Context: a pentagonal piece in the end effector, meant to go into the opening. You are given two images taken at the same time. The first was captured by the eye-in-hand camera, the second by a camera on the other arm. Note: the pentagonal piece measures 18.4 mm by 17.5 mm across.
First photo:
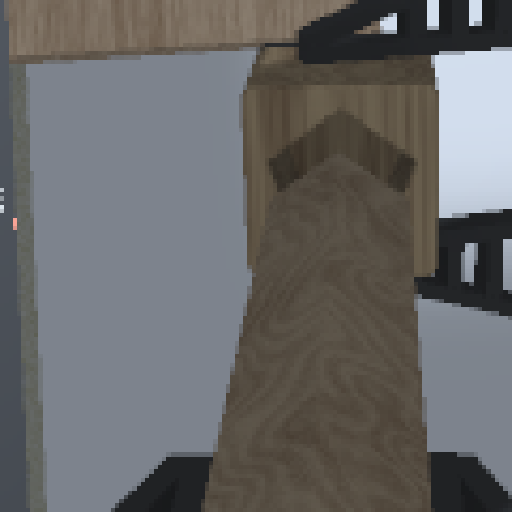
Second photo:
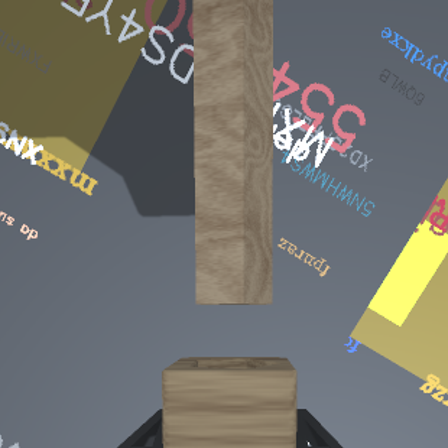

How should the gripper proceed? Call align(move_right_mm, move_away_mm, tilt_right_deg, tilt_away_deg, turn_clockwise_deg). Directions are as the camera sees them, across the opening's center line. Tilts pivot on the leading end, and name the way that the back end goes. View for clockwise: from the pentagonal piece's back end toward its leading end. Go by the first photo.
align(0.0, 0.0, 0, 0, 0)
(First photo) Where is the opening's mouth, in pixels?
(341, 185)
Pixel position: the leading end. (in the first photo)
(339, 220)
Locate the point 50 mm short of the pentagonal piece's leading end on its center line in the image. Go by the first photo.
(326, 404)
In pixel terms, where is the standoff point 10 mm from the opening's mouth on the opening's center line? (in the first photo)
(339, 210)
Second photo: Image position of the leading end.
(231, 304)
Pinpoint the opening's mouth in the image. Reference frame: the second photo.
(231, 363)
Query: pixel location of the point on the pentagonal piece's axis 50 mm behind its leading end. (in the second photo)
(230, 85)
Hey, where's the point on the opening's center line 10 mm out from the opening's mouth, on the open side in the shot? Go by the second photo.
(231, 321)
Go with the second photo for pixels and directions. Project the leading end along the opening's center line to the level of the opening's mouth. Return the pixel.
(231, 363)
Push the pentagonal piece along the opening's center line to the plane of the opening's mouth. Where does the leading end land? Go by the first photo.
(341, 185)
